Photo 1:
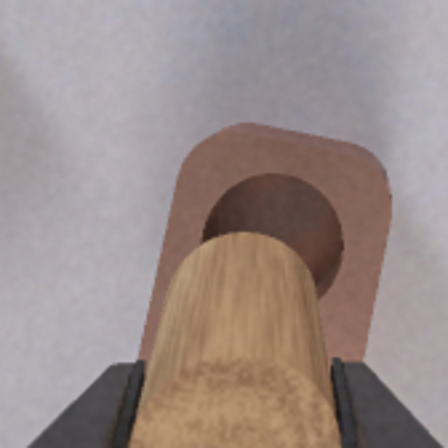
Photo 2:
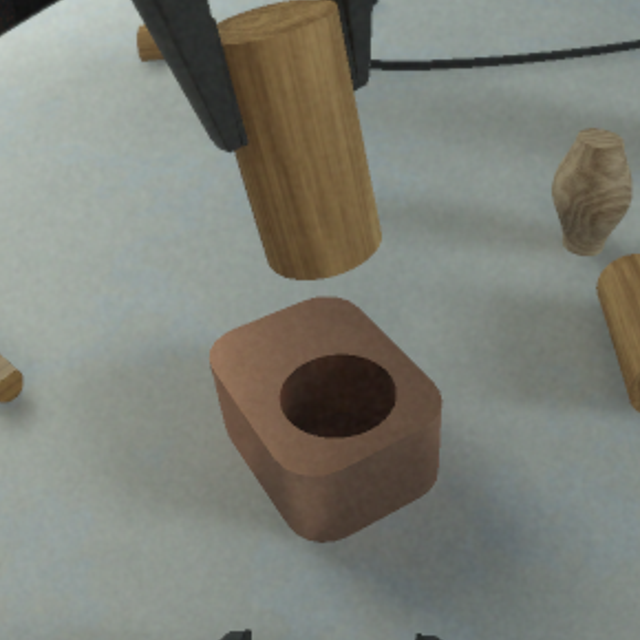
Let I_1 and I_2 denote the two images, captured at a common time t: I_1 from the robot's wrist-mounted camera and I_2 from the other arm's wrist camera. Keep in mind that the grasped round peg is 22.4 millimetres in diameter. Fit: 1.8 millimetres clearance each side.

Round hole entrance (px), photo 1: (272, 245)
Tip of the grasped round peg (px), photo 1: (241, 308)
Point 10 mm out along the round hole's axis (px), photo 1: (267, 256)
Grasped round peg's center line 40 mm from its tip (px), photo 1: (236, 437)
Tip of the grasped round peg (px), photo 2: (323, 244)
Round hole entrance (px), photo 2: (337, 393)
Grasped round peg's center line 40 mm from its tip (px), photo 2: (275, 46)
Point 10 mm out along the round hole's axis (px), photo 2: (335, 360)
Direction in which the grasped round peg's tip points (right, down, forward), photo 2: [0.12, 0.73, 0.67]
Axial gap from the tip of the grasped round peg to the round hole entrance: 38 mm
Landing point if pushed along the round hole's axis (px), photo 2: (335, 386)
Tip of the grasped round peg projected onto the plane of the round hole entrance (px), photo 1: (266, 257)

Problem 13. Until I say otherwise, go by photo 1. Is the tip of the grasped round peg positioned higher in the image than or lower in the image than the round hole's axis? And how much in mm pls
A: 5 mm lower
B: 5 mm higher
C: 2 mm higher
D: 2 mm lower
D

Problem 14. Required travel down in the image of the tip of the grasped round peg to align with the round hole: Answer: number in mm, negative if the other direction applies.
-2

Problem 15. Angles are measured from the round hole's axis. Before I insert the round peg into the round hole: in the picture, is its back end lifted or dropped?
Dropped

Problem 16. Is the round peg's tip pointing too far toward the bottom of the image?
No

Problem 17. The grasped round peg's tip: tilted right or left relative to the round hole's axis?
Left

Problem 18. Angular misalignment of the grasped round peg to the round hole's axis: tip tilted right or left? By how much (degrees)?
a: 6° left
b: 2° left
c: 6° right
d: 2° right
a

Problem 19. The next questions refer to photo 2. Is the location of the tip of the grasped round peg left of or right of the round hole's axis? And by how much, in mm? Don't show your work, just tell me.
0 mm
